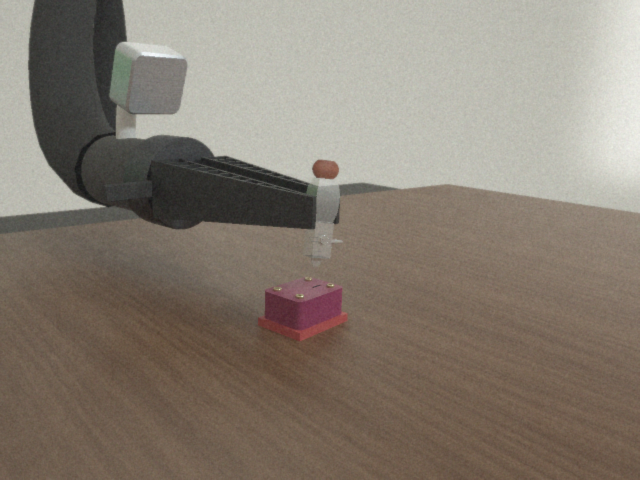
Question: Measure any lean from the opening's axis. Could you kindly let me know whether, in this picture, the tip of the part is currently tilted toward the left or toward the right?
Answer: The tip is tilted toward the left.
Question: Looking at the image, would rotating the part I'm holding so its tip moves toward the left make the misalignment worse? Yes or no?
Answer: Yes
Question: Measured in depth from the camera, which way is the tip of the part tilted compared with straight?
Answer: Toward the camera
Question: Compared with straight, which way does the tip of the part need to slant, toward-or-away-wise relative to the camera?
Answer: Away from the camera
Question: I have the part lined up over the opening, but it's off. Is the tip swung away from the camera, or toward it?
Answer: Toward the camera.
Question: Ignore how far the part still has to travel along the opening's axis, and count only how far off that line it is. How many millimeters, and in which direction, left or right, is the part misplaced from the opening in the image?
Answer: 1.0 mm, left
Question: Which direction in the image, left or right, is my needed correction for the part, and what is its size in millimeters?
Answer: Right, 1.0 mm
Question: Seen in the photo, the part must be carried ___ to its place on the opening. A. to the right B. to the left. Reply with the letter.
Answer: A
